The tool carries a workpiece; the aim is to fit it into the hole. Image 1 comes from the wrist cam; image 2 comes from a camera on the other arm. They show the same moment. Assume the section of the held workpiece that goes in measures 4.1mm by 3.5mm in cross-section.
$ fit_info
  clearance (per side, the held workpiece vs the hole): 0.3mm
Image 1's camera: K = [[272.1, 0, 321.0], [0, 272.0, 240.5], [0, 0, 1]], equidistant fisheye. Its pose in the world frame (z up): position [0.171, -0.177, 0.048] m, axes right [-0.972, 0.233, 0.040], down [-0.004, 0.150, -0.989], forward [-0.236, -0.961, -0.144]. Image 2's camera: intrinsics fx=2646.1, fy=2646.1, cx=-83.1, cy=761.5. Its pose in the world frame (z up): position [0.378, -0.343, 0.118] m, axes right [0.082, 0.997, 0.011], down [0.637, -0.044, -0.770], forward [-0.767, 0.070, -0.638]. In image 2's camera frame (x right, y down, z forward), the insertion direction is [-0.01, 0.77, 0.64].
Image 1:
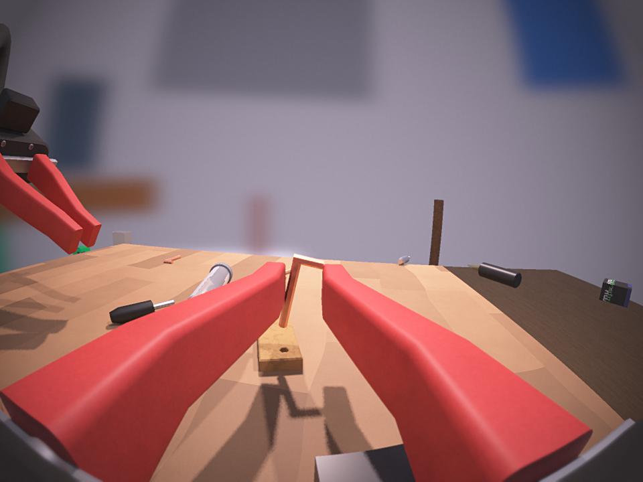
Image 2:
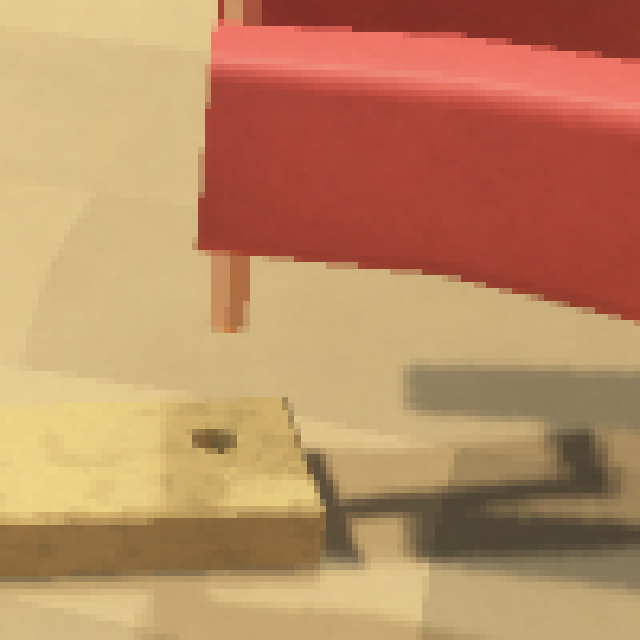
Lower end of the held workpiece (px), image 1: (282, 326)
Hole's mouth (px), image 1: (284, 349)
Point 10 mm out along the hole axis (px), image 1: (283, 332)
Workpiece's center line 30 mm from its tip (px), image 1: (295, 266)
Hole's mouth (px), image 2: (216, 438)
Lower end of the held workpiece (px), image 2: (228, 326)
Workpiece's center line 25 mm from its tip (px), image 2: (240, 63)
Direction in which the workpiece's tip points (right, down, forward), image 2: [0.01, 0.88, 0.47]
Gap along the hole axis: 13.1 mm
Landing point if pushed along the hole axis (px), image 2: (216, 442)
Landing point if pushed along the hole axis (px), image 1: (282, 349)
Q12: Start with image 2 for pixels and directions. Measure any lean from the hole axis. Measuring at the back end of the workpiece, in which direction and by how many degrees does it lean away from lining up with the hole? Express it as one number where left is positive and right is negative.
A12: +3°
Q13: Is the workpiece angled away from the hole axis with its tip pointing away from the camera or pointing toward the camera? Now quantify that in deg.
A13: Toward, 11 deg
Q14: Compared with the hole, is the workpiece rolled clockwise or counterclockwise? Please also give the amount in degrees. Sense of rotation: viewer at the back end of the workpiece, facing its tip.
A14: Unclear from this view: somewhere between 22 deg clockwise and 15 deg counterclockwise. A closer look or another angle would help.
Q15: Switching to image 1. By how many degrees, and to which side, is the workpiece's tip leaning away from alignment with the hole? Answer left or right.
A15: 12 degrees, left
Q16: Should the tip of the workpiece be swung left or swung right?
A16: It should be swung right.
